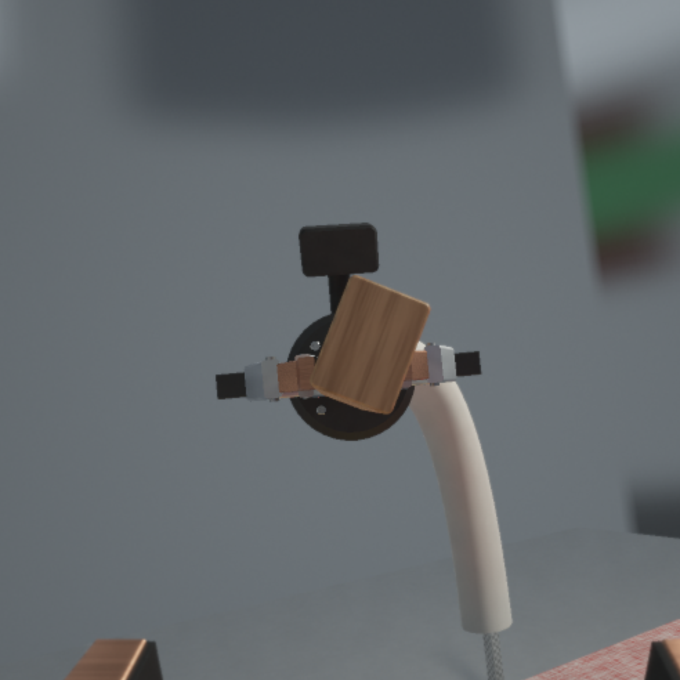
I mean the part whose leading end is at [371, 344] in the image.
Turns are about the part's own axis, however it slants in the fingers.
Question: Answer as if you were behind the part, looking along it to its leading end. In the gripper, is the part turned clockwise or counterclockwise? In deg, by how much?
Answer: Counterclockwise, 26.5 deg
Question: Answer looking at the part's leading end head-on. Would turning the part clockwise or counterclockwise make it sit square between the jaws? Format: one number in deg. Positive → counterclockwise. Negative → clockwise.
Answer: 26.5
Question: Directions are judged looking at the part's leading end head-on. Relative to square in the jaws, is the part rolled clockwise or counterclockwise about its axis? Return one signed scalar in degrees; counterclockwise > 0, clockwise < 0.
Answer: -26.5
